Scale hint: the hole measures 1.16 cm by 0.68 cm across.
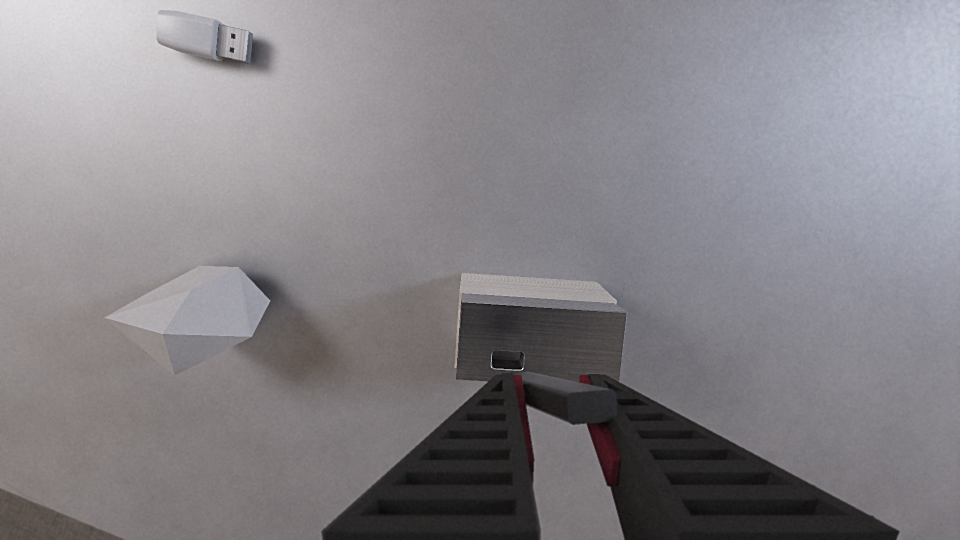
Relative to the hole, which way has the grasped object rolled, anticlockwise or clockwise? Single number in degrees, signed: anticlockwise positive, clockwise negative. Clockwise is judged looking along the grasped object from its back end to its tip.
+4

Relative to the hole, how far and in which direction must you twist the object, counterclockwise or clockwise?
Twist it 4° clockwise.

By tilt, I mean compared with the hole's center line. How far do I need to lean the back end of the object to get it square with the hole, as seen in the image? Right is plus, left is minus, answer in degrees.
-17°

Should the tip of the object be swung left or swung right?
It should be swung right.

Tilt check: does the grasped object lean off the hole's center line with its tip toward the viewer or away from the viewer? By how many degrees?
11° away

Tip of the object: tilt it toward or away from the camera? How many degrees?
Toward, 11°

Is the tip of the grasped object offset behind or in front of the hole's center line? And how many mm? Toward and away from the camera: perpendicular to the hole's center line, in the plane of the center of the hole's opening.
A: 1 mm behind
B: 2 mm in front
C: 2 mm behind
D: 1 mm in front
B

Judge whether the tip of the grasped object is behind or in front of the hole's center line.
in front
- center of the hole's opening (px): [507, 360]
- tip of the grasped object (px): [514, 383]
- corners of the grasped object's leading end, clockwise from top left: [496, 373], [531, 371], [532, 392], [497, 395]
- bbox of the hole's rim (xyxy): [491, 350, 524, 370]
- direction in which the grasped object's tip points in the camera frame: [-0.26, 0.13, 0.96]
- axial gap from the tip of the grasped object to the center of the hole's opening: 28 mm
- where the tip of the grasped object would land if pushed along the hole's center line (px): [508, 355]
